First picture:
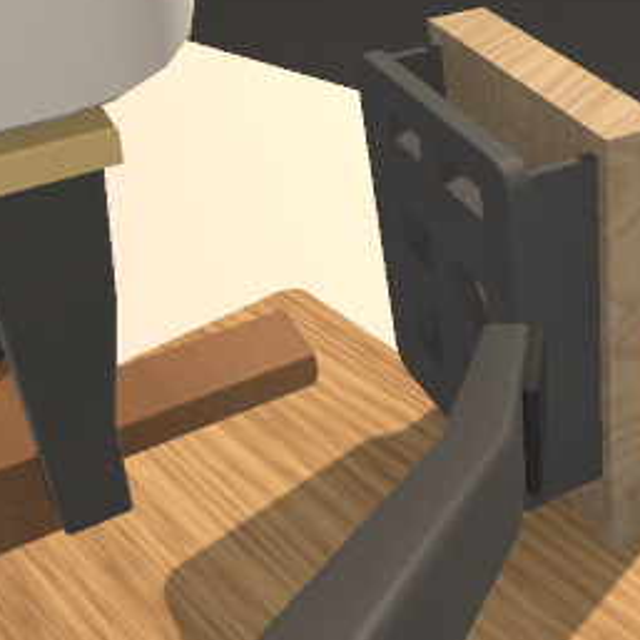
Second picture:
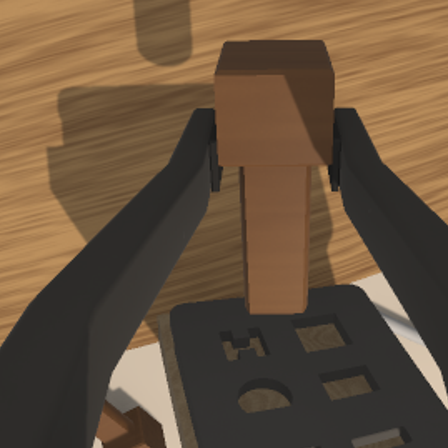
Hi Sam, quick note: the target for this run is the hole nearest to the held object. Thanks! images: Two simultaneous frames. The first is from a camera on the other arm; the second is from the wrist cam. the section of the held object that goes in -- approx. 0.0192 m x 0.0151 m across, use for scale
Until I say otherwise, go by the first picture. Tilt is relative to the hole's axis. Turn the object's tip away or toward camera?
toward

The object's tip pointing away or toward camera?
away

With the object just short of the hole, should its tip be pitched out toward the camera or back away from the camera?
Out toward the camera

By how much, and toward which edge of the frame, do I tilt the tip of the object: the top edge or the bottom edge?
2° toward the bottom edge
